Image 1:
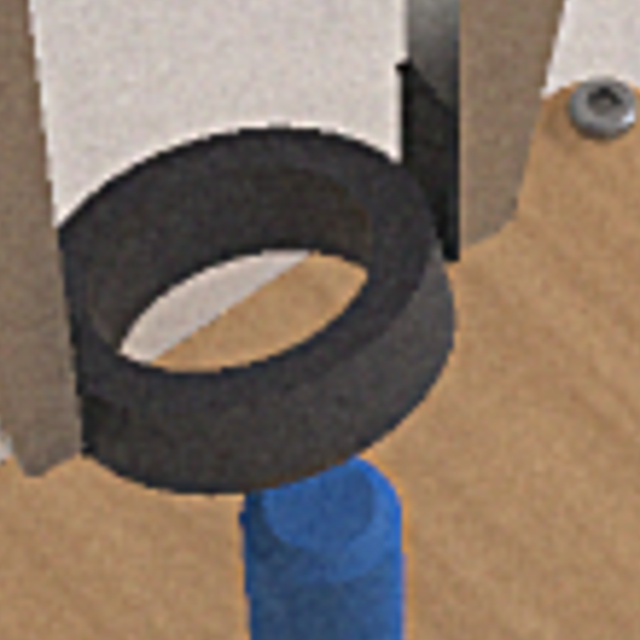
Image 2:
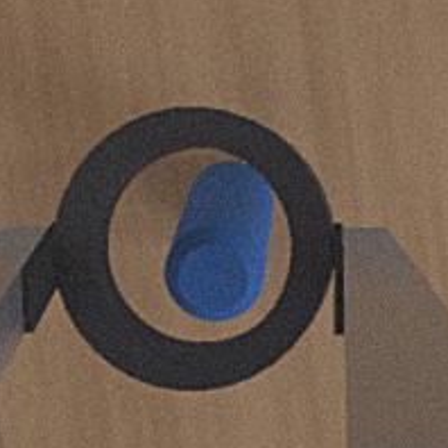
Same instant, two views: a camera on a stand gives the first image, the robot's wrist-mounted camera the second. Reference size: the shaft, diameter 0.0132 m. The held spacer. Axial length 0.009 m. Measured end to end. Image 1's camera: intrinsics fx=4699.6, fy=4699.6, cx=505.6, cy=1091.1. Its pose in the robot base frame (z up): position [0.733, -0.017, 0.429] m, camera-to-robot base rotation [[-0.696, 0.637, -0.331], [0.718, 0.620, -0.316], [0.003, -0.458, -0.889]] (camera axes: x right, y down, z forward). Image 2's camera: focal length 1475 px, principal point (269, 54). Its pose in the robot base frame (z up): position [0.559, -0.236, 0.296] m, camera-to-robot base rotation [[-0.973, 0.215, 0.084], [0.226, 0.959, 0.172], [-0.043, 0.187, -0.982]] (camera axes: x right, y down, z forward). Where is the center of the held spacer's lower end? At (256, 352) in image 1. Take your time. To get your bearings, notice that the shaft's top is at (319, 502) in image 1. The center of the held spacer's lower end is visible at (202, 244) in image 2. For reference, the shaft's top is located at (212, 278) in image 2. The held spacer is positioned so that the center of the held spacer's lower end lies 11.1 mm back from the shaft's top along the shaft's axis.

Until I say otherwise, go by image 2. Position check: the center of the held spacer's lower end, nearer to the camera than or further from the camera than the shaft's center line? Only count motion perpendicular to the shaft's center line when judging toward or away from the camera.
Nearer
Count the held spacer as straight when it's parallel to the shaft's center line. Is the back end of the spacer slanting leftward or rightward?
It slants leftward.
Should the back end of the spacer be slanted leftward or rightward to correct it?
It should be slanted rightward.
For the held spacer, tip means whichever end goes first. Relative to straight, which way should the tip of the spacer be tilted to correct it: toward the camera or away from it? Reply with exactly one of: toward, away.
toward
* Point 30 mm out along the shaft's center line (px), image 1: (306, 274)
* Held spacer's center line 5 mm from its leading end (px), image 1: (241, 305)
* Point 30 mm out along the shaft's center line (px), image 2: (190, 371)
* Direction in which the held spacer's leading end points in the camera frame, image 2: [0.10, 0.09, 0.99]
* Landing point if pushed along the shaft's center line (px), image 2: (209, 217)
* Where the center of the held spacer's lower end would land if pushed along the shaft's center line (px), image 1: (262, 433)
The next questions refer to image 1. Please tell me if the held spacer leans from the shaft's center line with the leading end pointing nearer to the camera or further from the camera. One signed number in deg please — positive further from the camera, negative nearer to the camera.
-12
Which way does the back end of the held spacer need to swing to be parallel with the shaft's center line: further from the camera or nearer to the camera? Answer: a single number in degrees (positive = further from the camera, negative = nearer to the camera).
-12
